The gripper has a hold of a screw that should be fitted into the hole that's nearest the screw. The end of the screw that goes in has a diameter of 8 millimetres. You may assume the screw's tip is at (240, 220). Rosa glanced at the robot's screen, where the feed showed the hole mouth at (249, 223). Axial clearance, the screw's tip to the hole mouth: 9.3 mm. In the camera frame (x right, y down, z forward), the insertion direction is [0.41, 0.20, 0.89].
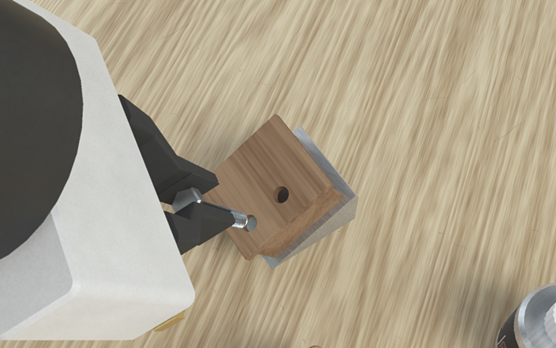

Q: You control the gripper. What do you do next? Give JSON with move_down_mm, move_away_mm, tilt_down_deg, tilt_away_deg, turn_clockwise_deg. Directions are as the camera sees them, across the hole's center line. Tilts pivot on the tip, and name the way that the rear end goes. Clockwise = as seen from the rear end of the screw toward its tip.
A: {"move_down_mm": -0.1, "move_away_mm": 0.0, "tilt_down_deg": 0, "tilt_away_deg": 0, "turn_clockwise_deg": 0}
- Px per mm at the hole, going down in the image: 2.1
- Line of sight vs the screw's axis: 29°
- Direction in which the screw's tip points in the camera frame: [0.41, 0.20, 0.89]
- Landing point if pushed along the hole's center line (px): (249, 223)
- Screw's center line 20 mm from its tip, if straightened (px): (219, 214)
